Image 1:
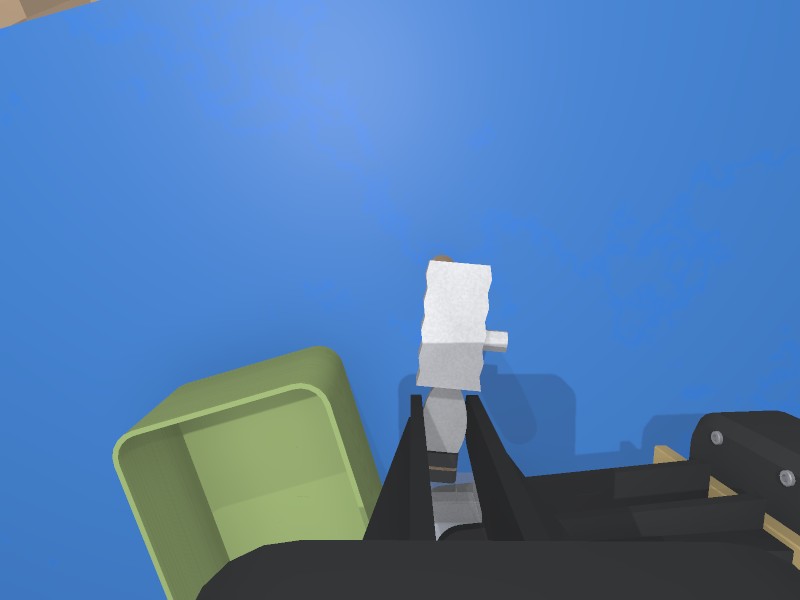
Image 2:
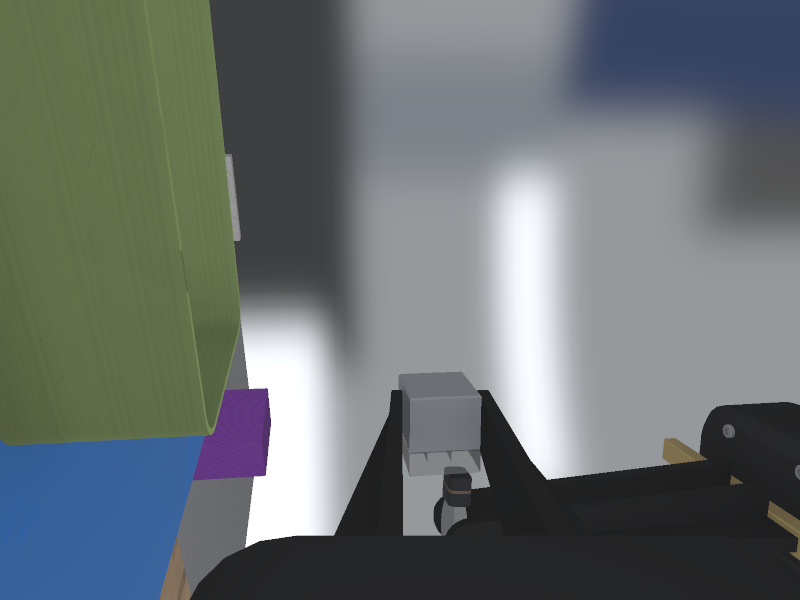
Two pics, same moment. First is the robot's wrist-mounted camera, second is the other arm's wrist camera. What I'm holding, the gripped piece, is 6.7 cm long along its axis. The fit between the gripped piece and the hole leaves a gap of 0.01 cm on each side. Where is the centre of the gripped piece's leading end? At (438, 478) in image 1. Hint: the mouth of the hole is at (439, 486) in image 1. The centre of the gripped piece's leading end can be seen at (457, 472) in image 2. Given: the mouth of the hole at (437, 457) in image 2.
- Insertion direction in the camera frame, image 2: [0.00, -0.98, -0.18]
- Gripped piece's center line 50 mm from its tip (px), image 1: (453, 318)

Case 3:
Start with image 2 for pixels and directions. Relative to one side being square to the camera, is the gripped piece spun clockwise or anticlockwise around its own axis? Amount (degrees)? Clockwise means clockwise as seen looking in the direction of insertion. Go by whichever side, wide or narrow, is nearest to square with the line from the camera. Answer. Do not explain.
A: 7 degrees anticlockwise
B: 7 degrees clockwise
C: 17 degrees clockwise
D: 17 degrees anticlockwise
C
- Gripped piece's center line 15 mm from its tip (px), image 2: (454, 517)

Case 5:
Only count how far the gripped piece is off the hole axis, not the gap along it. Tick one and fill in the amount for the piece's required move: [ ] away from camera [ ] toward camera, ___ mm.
Toward camera, 2.5 mm

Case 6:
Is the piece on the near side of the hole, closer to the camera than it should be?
No
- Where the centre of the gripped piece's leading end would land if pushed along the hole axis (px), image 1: (438, 496)
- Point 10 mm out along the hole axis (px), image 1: (440, 456)

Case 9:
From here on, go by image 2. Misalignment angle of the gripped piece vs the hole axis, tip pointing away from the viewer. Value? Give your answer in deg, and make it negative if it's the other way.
6
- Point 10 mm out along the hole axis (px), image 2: (436, 486)

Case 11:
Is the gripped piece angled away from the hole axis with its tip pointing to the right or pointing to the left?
Right

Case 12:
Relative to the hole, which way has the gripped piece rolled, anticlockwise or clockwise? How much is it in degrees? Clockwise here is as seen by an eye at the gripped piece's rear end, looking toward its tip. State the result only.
Clockwise, 2 degrees
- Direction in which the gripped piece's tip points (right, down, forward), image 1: [-0.09, 0.99, 0.08]
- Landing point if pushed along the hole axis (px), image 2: (458, 454)

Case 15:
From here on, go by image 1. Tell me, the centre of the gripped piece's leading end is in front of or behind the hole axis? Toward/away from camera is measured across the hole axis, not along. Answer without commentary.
In front
